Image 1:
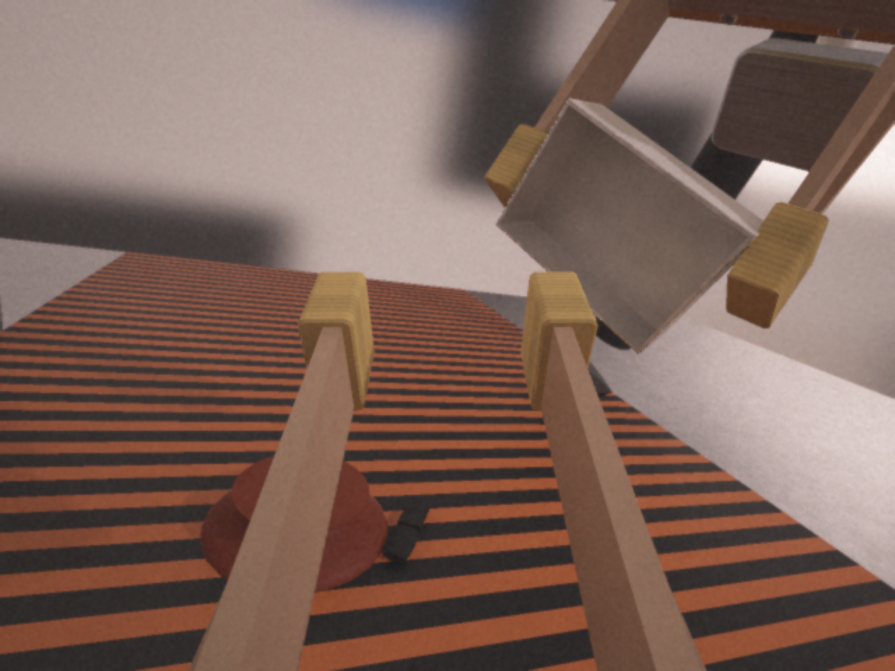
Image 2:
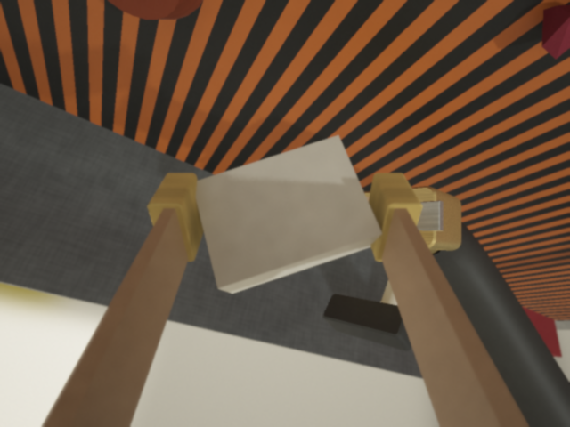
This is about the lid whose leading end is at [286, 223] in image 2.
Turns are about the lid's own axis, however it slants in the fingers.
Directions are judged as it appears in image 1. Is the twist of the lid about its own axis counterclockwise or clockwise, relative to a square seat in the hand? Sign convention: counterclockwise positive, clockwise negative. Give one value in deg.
-18
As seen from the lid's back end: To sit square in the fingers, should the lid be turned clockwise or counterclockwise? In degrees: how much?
18 deg clockwise
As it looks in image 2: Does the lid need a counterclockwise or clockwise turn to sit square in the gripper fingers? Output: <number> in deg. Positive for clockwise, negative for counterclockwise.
18
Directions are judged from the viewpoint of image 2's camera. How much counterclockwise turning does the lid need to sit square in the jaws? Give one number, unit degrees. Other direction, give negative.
-18
